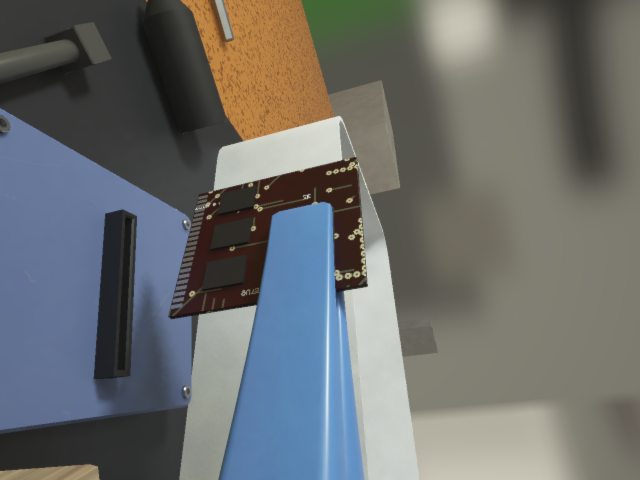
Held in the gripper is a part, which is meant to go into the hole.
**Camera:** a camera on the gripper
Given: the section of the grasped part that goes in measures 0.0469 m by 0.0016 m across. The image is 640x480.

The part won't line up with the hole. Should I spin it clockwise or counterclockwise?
Spin it 20.4° counterclockwise.
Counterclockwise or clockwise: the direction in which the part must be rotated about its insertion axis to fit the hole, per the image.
counterclockwise
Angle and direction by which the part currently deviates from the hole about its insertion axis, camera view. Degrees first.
20.4° clockwise
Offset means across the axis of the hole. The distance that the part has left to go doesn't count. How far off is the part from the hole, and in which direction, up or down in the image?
8.3 mm up
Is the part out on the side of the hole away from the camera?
Yes
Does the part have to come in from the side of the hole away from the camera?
Yes
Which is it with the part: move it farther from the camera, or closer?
Move it closer to the camera, 3.7 mm.
